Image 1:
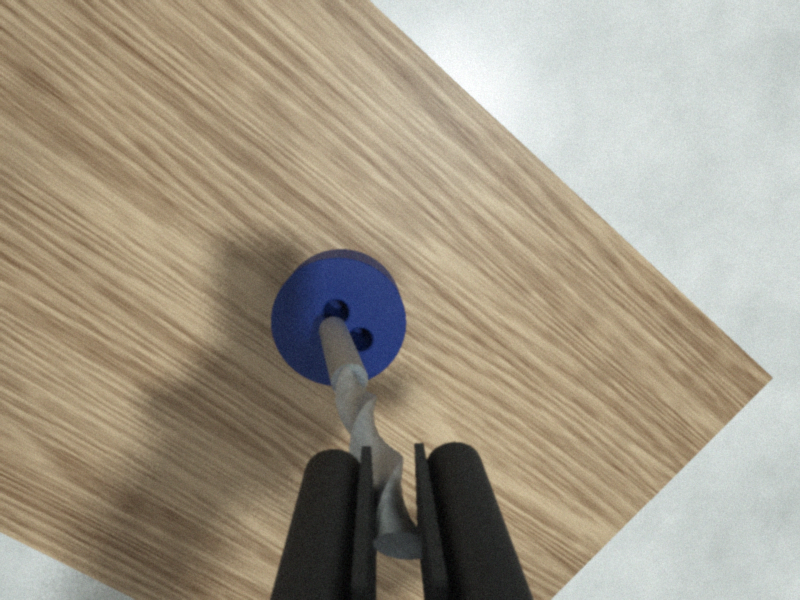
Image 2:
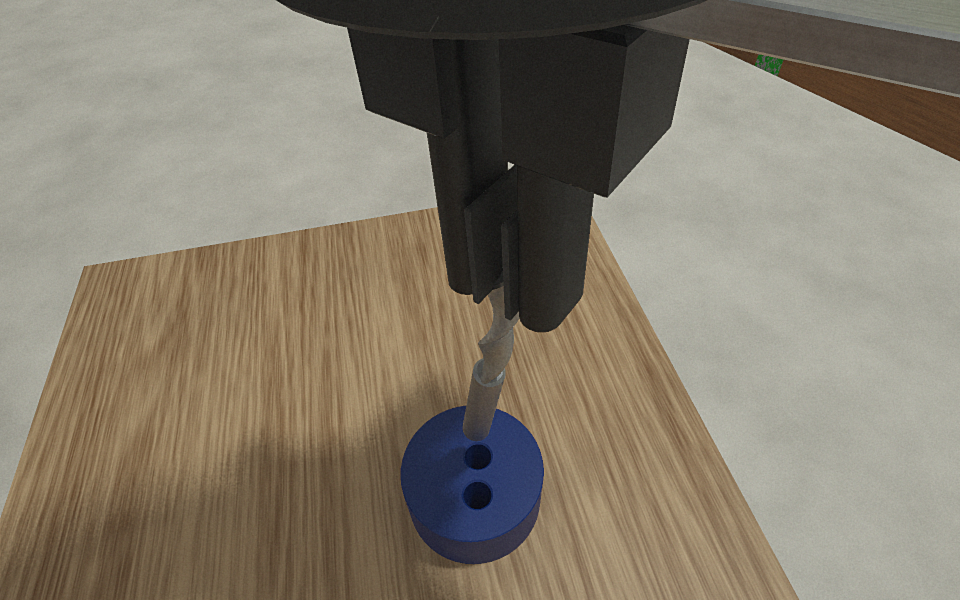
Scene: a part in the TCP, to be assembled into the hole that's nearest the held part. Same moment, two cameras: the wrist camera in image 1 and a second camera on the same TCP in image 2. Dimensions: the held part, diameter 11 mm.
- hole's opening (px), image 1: (336, 312)
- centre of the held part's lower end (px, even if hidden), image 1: (332, 329)
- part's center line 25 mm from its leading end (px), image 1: (339, 351)
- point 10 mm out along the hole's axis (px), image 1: (334, 318)
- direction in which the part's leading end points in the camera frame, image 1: [-0.24, -0.24, 0.94]
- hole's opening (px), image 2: (477, 455)
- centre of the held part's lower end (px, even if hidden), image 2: (475, 429)
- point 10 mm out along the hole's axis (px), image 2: (477, 445)
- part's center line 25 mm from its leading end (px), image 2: (481, 403)
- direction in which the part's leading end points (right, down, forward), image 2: [-0.10, 0.57, 0.82]
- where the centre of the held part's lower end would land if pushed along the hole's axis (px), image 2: (477, 456)
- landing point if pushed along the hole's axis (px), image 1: (336, 312)
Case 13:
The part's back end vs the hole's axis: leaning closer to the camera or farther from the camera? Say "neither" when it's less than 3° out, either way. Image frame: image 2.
closer
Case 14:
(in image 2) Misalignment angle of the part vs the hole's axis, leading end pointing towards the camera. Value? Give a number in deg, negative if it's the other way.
-7
